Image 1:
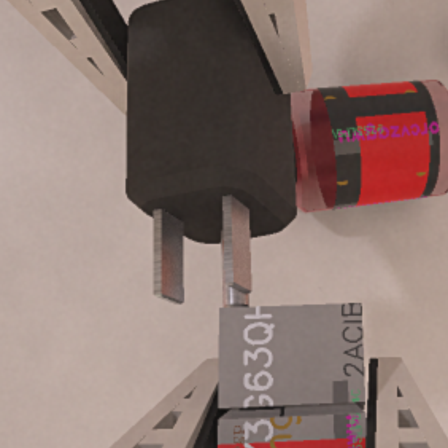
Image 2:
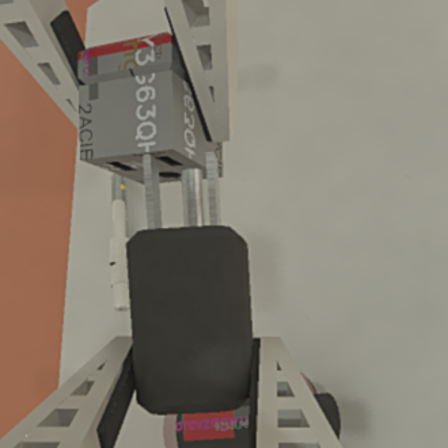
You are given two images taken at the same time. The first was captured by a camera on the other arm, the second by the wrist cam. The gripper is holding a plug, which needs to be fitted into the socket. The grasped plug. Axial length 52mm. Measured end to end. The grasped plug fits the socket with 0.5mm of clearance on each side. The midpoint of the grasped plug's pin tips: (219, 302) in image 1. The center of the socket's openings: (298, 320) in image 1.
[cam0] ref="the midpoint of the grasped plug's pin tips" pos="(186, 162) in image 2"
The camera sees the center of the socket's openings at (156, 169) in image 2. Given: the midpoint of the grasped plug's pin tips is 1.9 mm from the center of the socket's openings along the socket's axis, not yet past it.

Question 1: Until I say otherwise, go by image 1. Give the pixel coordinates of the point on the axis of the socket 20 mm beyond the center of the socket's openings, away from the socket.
(296, 219)
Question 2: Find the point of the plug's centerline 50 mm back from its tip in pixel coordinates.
(213, 47)
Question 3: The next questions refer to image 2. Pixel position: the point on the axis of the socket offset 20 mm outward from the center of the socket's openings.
(158, 252)
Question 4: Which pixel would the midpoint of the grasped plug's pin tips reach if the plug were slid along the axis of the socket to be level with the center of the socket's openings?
(185, 153)
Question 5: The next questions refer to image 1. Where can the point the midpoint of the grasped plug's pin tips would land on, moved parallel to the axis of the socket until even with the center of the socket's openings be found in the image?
(219, 313)
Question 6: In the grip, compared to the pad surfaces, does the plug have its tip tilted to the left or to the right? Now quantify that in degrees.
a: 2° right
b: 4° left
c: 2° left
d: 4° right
d
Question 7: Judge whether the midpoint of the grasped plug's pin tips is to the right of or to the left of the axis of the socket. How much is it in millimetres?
Left, 14 mm
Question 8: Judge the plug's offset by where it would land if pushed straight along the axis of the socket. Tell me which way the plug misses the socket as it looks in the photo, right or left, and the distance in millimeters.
Left, 14 millimeters
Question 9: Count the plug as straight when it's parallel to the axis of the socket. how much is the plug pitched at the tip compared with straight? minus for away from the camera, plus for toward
+2°
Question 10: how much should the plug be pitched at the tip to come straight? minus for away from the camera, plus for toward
-2°
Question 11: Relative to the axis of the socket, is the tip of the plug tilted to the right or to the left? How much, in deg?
Right, 2°
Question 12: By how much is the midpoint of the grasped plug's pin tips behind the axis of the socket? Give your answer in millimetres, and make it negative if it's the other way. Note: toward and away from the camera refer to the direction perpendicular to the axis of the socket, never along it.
-7
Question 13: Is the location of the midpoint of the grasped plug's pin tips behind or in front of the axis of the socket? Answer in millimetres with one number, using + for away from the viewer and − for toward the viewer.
-7
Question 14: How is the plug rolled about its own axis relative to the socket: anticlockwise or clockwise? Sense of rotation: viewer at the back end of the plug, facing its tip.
Clockwise
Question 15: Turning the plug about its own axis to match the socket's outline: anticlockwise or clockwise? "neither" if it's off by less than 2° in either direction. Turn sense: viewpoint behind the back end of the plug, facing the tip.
Anticlockwise
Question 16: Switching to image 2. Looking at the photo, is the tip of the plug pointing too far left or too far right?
It's pointing too far left.
